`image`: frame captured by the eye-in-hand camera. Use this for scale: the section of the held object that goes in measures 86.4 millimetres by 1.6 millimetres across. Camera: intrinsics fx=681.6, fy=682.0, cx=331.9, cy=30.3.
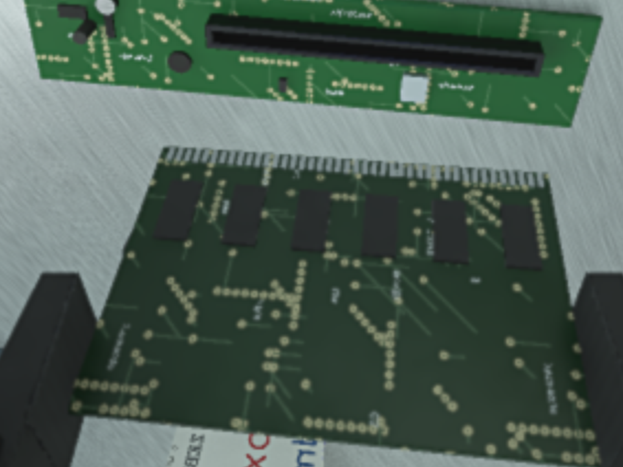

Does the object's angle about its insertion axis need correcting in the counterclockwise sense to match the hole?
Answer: No.
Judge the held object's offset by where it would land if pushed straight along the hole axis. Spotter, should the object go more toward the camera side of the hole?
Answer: Yes
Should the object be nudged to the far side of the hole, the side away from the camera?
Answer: No
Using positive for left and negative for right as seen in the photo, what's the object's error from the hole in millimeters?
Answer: +3 mm
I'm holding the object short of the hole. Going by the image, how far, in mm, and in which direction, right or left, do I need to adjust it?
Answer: 3 mm, right
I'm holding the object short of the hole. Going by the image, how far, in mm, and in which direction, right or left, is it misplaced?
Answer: 3 mm, left
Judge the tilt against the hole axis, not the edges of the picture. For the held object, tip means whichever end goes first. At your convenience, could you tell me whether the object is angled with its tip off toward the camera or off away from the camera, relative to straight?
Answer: Toward
